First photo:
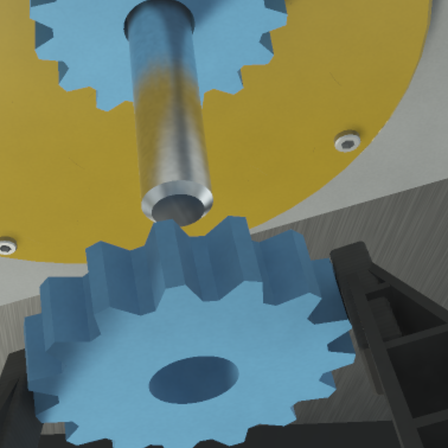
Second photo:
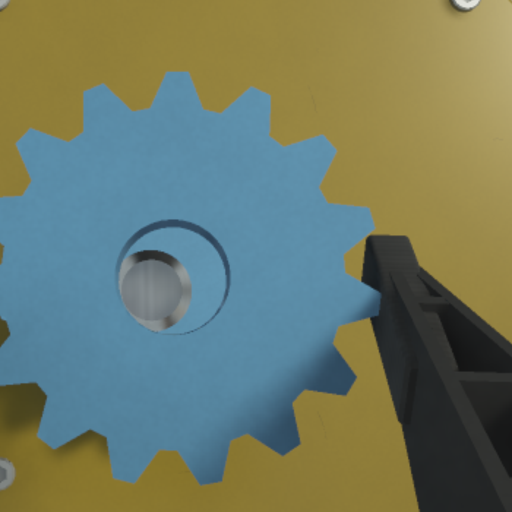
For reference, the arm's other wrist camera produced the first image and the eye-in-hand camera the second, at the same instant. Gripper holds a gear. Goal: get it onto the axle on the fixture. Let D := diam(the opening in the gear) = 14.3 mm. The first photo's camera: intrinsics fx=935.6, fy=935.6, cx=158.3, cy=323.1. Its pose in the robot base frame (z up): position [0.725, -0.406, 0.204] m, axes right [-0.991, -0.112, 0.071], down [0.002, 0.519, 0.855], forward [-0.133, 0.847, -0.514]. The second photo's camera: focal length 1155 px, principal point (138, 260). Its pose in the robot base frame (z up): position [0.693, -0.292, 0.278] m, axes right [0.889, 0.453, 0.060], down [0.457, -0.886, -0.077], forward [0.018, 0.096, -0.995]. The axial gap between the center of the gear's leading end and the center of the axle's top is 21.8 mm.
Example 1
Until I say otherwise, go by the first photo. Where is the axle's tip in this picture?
(178, 211)
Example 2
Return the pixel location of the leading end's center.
(182, 319)
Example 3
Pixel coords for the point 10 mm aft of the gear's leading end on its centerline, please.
(192, 372)
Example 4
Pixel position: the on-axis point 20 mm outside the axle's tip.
(188, 308)
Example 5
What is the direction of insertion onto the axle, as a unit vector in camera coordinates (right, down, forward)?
[-0.07, -0.85, 0.51]
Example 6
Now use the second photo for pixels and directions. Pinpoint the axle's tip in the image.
(151, 290)
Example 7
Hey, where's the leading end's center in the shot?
(172, 280)
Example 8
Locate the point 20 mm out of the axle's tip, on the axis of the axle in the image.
(162, 282)
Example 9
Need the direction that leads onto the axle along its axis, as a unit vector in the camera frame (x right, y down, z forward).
[-0.06, 0.08, 1.00]
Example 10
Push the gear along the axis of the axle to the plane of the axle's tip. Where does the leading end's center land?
(159, 289)
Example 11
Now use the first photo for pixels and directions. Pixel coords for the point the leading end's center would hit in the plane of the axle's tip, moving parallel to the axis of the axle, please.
(171, 213)
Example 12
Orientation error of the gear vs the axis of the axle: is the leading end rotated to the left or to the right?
Left
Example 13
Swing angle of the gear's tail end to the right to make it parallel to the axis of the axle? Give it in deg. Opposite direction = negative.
-4
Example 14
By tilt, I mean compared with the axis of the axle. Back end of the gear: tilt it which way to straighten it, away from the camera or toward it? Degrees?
Away from the camera, 3°
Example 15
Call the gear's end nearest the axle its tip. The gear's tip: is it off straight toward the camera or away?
Away, by 3°.
